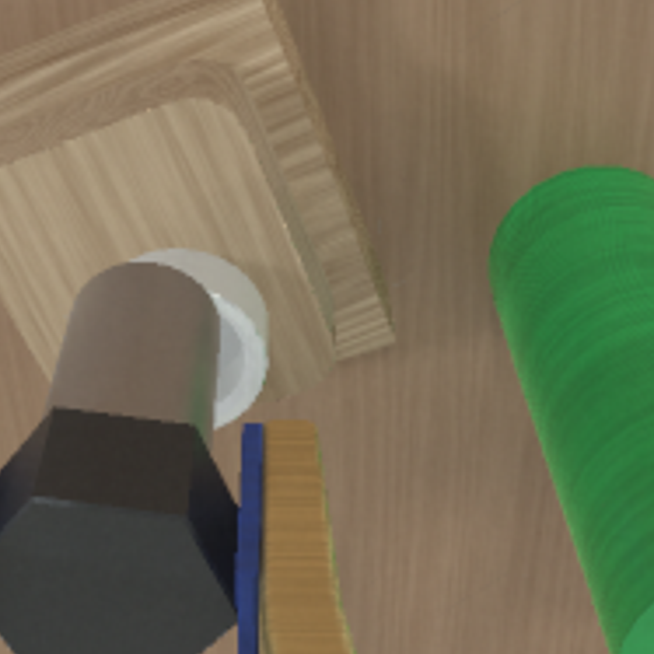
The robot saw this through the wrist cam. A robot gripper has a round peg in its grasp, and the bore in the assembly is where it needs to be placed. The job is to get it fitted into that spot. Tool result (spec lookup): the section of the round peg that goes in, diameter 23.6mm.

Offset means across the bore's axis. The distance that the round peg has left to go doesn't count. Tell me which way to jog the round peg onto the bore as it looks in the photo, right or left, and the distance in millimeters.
Right, 6 millimeters
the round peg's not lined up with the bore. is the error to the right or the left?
to the left
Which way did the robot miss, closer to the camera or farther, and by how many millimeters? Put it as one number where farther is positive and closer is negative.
-22 mm
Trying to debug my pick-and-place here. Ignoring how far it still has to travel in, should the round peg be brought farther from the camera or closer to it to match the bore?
Farther
